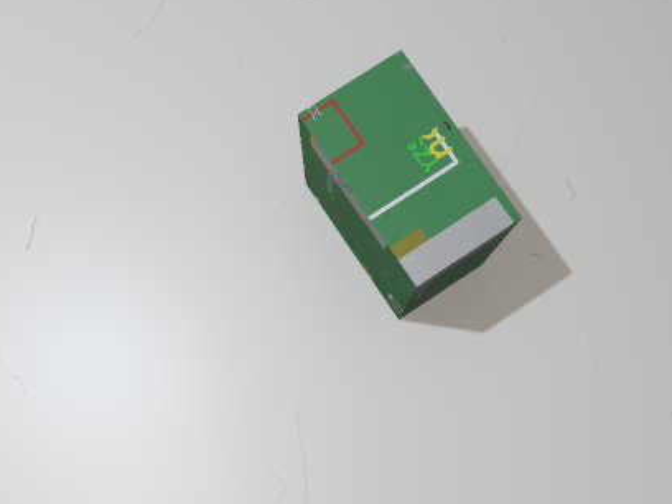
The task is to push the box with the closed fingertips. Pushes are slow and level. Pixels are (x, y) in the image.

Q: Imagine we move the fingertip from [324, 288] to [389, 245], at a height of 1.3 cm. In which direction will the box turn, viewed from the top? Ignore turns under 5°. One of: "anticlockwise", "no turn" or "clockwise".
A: anticlockwise
